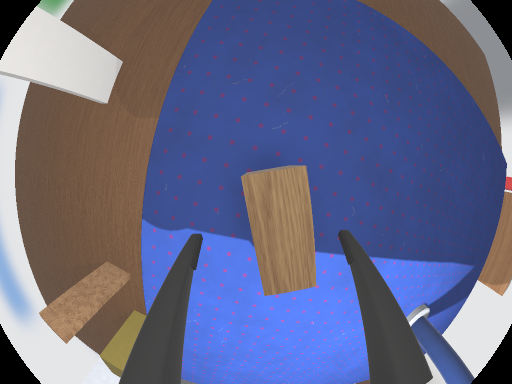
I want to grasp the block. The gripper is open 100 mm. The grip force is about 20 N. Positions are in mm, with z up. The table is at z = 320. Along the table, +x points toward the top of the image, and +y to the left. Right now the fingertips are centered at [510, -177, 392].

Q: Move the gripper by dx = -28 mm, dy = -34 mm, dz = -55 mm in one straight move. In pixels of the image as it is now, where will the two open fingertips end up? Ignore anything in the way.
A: [251, 241] and [341, 236]

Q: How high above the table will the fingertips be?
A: 17 mm

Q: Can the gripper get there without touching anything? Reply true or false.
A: true

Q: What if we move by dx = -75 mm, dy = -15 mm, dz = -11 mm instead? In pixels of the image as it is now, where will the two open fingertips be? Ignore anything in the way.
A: [230, 303] and [334, 296]

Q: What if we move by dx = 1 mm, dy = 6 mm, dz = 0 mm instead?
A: [194, 234] and [332, 231]
